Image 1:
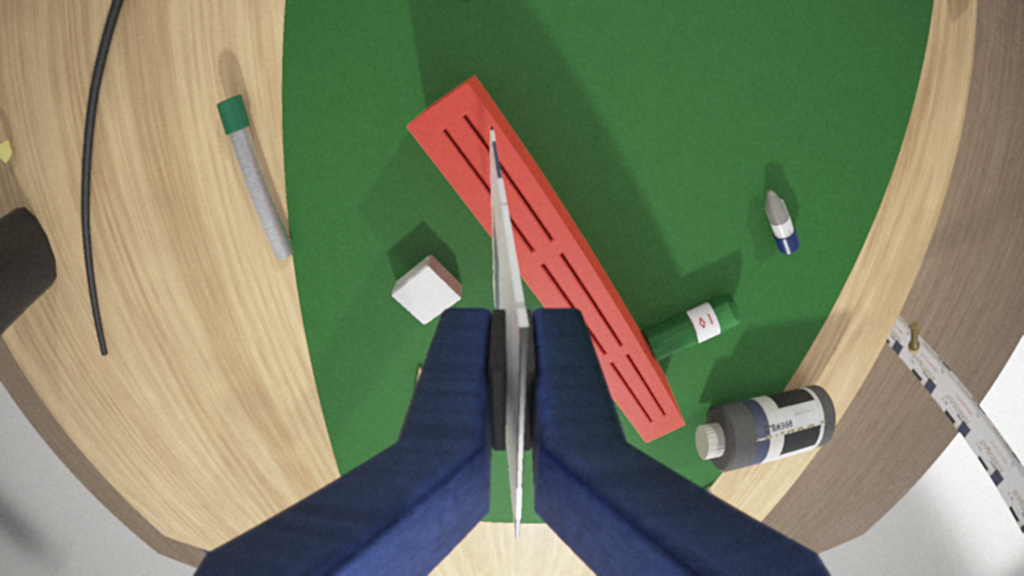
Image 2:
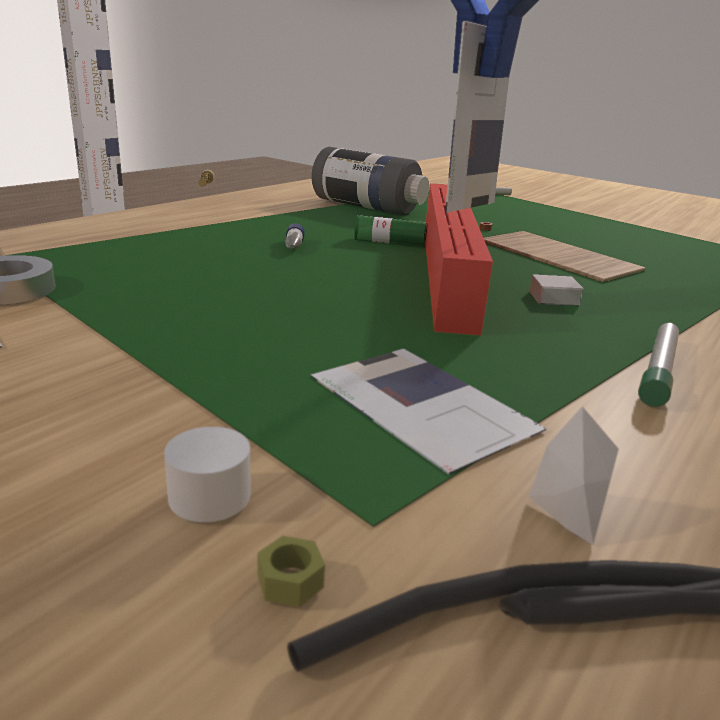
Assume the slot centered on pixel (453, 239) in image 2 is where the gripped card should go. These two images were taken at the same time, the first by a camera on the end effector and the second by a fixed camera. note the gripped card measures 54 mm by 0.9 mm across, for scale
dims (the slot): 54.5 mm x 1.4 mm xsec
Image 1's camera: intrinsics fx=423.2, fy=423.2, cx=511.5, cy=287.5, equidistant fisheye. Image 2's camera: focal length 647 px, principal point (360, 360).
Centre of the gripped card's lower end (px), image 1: (492, 213)
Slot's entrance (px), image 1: (510, 180)
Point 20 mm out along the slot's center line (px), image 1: (512, 201)
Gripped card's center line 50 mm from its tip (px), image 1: (503, 315)
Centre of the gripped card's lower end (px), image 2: (471, 207)
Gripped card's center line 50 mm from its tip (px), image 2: (481, 107)
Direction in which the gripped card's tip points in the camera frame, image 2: [-0.04, 0.93, 0.38]
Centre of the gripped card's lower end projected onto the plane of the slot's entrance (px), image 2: (466, 240)
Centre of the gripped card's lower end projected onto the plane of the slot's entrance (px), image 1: (493, 193)

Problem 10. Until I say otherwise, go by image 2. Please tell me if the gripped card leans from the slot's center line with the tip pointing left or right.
Right

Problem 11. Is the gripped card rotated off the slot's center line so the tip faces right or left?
Right

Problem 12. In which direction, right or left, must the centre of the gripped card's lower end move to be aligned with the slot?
Left

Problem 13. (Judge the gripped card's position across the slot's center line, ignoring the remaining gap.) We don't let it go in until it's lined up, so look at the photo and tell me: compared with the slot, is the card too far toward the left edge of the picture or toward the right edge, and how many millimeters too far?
Toward the right edge, 7.3 mm

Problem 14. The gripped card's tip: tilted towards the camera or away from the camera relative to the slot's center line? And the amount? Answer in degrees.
Towards, 3.4°

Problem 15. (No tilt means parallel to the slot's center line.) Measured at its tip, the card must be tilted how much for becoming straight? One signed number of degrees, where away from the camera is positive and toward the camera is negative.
+3.4°

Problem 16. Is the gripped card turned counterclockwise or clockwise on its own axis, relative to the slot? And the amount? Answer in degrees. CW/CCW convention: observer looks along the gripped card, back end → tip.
Clockwise, 33.3°

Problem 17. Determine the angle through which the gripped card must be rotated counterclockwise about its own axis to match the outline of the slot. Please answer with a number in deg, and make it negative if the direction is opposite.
33.3

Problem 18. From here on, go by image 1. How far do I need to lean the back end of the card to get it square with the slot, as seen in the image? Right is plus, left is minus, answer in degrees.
-3.0°

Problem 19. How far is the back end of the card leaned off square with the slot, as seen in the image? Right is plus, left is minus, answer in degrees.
3.0°
